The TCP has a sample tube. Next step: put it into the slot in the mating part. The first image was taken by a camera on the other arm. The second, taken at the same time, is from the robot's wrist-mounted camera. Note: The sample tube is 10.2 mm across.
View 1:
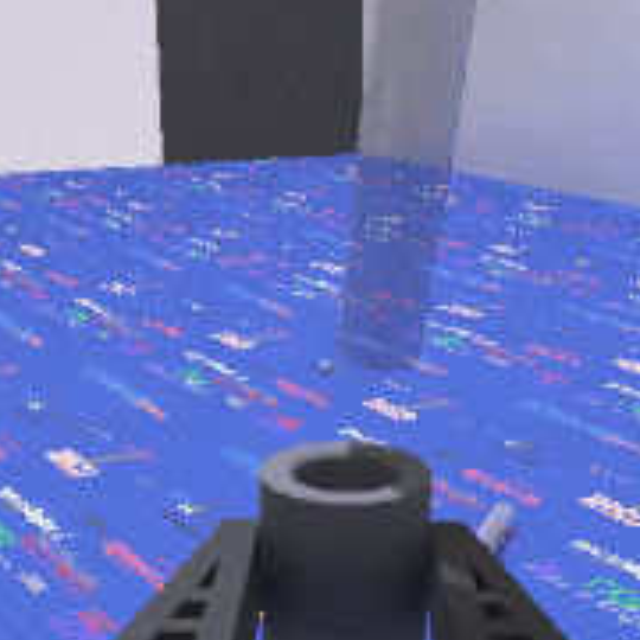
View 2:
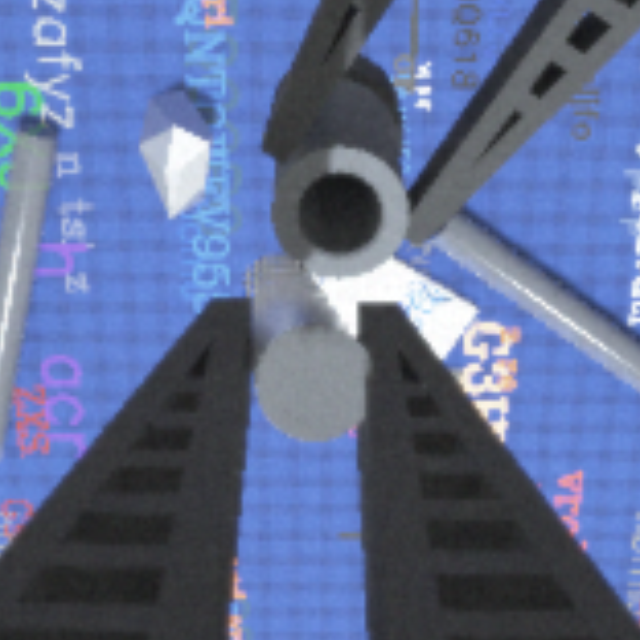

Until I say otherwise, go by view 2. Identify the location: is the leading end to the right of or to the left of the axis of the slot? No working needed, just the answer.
Left
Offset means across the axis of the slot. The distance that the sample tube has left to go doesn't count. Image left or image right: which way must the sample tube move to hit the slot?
Image right
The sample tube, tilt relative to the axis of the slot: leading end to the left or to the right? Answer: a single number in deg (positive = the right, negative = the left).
-3
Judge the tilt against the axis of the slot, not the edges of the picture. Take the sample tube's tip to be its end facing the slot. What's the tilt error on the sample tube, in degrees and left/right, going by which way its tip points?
3° left
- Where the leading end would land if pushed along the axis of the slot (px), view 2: [279, 262]
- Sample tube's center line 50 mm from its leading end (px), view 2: [294, 330]
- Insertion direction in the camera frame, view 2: [-0.03, -0.42, 0.91]
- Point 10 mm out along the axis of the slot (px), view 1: [347, 386]
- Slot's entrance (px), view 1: [346, 470]
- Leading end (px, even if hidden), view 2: [277, 289]
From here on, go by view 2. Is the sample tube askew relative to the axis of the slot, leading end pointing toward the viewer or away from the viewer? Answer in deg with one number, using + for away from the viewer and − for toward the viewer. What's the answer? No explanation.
16
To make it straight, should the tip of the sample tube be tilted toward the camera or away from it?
The tip should be tilted 16° toward the camera.
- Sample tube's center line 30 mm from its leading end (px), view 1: [411, 104]
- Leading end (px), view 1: [377, 351]
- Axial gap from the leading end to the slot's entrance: 11 mm
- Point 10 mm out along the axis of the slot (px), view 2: [340, 237]
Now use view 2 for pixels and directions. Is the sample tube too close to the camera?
No.
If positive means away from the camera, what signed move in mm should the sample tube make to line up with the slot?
-7 mm
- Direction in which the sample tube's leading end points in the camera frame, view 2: [-0.09, -0.16, 0.98]
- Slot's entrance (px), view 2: [339, 214]
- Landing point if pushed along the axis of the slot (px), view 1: [375, 439]
